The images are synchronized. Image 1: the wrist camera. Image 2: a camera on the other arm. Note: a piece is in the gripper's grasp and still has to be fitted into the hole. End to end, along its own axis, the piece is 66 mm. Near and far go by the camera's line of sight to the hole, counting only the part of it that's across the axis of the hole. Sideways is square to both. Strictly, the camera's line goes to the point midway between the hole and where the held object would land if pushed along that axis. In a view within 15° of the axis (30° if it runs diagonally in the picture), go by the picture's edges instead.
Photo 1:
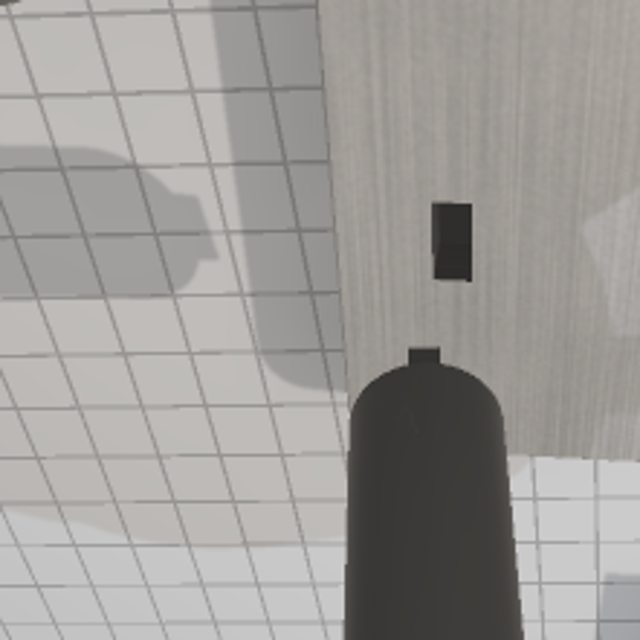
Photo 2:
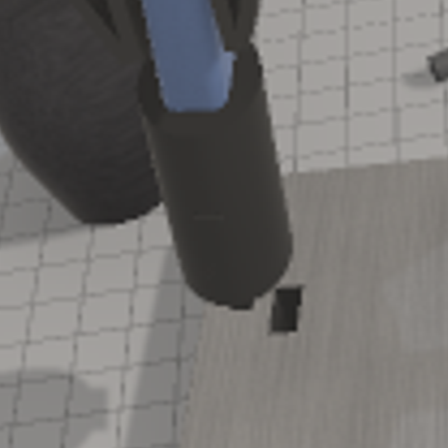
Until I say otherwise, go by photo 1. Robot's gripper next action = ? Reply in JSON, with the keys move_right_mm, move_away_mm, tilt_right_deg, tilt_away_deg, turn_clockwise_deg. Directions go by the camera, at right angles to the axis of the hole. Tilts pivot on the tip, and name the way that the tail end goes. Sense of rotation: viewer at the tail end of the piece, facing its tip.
{"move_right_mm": 0.3, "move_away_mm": -8.3, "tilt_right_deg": -8, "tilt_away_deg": -7, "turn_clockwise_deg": 0}
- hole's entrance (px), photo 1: (451, 242)
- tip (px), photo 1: (425, 375)
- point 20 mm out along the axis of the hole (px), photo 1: (432, 354)
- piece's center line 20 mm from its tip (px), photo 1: (430, 532)
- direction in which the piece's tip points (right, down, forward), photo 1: [-0.09, -0.75, 0.66]
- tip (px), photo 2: (244, 286)
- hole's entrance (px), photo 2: (285, 309)
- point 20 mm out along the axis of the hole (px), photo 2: (249, 201)
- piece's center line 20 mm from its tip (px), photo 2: (221, 185)
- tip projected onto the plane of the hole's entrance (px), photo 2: (268, 352)
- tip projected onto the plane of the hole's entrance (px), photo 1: (437, 307)
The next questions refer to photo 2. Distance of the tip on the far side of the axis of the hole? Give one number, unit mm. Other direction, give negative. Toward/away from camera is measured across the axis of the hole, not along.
-7.1
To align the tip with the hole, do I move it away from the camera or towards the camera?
away
